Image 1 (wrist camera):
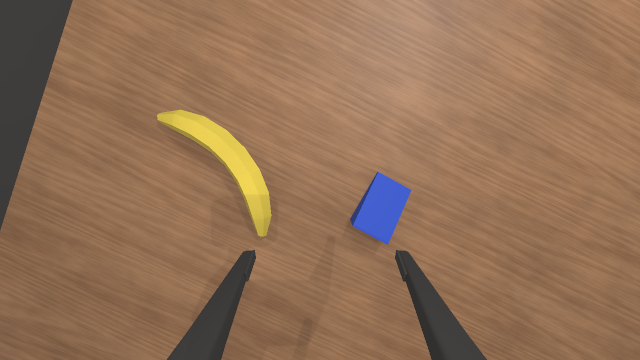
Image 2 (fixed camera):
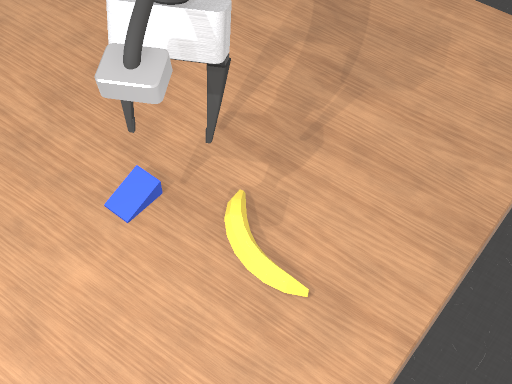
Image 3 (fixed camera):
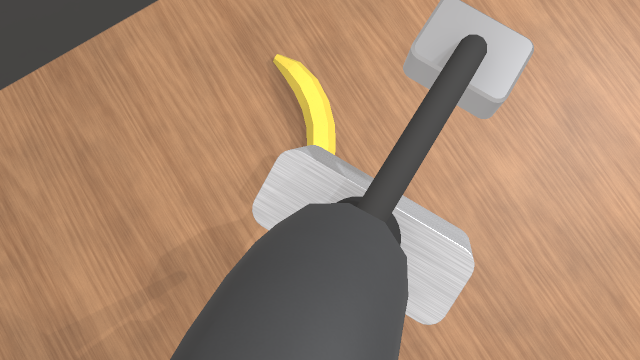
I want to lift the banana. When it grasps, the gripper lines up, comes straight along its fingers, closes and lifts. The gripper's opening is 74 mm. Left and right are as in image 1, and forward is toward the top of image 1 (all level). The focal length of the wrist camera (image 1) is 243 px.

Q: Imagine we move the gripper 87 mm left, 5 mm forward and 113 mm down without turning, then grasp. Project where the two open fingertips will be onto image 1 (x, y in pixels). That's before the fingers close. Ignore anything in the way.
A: (200, 198) and (274, 198)

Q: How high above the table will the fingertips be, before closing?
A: 6 mm

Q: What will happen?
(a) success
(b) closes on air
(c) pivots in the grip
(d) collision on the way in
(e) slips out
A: a

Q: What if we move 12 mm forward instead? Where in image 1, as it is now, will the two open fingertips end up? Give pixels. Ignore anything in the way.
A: (255, 232) and (396, 231)

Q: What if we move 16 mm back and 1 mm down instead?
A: (257, 279) and (393, 279)

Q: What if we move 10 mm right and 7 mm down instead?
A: (276, 248) and (410, 248)
